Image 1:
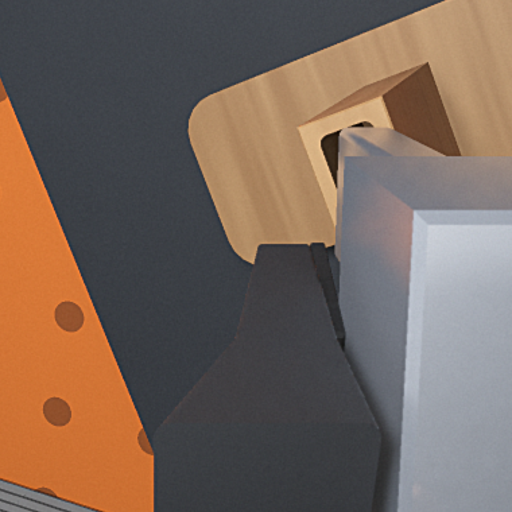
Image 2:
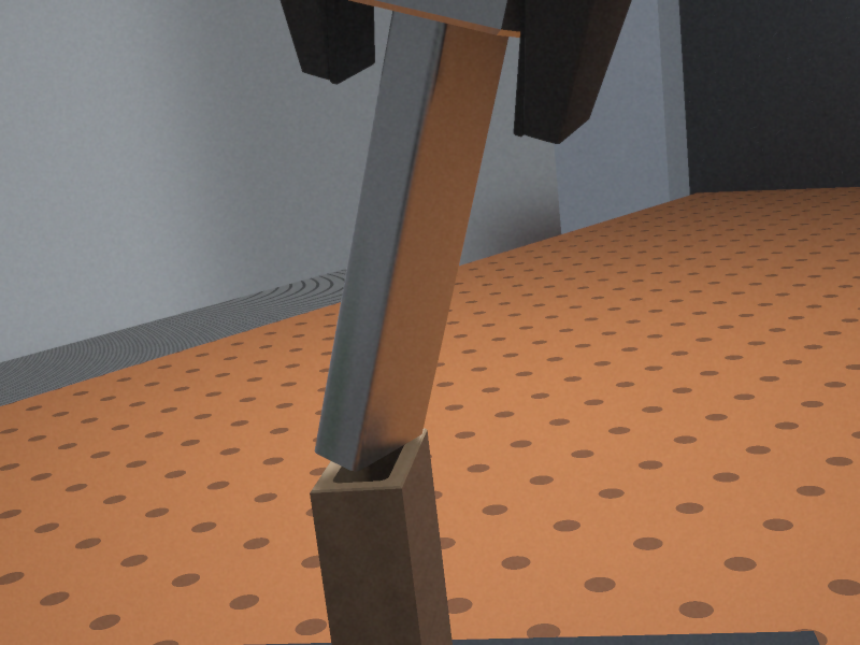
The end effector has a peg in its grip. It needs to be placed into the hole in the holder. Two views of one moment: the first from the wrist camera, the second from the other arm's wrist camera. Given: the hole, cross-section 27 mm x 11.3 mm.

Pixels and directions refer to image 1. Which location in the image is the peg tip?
[364, 194]

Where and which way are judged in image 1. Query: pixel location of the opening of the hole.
[367, 191]

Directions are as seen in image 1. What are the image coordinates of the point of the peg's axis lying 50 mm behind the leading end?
[423, 248]

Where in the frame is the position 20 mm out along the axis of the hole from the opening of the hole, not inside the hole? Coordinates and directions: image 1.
[350, 212]

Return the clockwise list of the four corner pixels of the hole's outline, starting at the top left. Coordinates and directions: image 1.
[317, 138], [371, 118], [417, 245], [363, 262]

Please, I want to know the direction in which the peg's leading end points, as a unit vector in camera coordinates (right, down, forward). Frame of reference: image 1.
[0.00, -0.23, 0.97]

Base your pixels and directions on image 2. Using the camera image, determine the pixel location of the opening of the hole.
[372, 457]

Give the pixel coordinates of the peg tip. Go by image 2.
[370, 441]

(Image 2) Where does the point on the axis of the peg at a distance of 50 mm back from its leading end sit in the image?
[416, 209]

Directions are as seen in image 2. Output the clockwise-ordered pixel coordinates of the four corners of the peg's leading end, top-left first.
[310, 451], [383, 413], [425, 432], [355, 473]

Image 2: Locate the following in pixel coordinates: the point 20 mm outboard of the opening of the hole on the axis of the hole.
[360, 364]

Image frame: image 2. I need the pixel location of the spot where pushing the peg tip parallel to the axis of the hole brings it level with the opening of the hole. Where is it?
[372, 457]

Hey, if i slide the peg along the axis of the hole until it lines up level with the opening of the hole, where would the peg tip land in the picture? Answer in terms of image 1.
[367, 191]

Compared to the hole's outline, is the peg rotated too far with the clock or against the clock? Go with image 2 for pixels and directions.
with

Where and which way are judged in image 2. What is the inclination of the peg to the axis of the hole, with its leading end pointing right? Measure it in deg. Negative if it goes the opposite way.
-17

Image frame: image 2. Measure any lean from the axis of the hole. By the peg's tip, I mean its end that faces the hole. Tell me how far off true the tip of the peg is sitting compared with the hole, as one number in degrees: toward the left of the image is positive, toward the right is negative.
17°

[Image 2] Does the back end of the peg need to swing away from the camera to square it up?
Yes

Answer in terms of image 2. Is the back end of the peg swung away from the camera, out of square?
No

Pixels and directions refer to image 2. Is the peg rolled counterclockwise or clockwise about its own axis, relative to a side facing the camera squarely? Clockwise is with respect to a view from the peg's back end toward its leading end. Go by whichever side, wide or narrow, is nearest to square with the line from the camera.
clockwise
